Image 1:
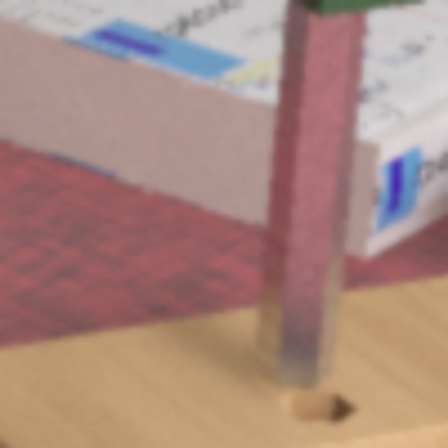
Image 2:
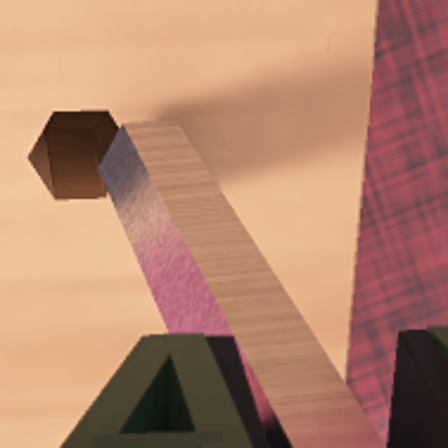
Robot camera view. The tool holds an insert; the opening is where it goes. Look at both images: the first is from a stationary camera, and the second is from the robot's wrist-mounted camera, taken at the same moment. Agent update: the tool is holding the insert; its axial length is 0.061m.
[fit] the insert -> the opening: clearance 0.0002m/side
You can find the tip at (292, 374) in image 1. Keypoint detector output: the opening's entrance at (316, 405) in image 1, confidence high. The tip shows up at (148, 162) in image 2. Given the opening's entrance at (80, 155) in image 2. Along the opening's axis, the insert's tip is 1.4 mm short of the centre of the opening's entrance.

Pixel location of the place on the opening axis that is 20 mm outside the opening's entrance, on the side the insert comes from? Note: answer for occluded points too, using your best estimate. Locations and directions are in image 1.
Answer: (336, 260)
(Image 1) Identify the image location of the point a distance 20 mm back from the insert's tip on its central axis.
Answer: (306, 225)
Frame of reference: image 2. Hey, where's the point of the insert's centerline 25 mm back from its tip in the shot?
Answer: (205, 268)
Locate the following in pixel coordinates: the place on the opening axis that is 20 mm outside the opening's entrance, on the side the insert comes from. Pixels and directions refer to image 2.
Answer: (98, 235)
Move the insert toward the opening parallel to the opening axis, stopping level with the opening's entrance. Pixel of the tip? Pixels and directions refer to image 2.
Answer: (147, 158)
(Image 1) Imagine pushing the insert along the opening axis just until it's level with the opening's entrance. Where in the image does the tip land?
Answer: (291, 383)
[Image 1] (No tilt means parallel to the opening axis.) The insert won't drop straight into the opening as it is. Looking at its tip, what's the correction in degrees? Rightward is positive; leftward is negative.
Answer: -2°
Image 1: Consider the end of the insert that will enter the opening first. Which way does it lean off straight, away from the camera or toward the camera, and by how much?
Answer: Toward the camera, 3°
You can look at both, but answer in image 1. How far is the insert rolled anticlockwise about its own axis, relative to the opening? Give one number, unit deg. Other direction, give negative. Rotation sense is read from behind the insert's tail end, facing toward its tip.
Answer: 2
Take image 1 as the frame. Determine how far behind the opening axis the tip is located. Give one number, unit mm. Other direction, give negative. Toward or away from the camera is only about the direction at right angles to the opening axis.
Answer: 6
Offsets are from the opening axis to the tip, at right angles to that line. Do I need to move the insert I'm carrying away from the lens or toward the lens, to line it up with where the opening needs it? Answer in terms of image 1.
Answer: I need to move it toward the lens.
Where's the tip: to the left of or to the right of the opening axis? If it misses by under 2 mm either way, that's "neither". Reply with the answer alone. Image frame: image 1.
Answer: left
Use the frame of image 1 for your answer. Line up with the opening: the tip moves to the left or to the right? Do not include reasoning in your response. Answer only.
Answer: right
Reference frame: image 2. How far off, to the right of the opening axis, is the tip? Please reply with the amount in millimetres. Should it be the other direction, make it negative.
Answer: 6
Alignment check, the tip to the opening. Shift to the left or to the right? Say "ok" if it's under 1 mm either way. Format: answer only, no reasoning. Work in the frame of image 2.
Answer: left
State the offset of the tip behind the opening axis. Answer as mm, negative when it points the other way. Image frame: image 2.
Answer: 2
